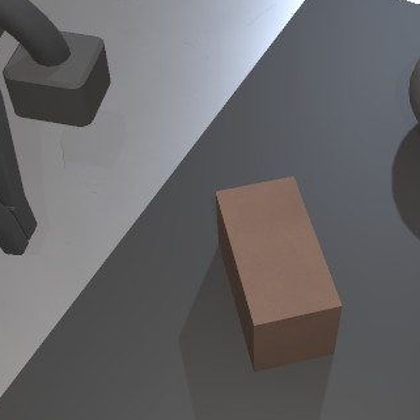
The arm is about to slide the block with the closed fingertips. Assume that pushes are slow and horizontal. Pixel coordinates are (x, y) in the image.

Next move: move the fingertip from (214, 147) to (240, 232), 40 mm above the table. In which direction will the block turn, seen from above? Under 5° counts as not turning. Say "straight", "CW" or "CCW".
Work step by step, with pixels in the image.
In the image, it goes mostly down.
The center of mass is at (274, 272). Projected to the push's height, it's at (274, 256).
The push's line passes left of the center of mass.
Pushing down, left of the center of mass, turns it counterclockwise.
Answer: CCW
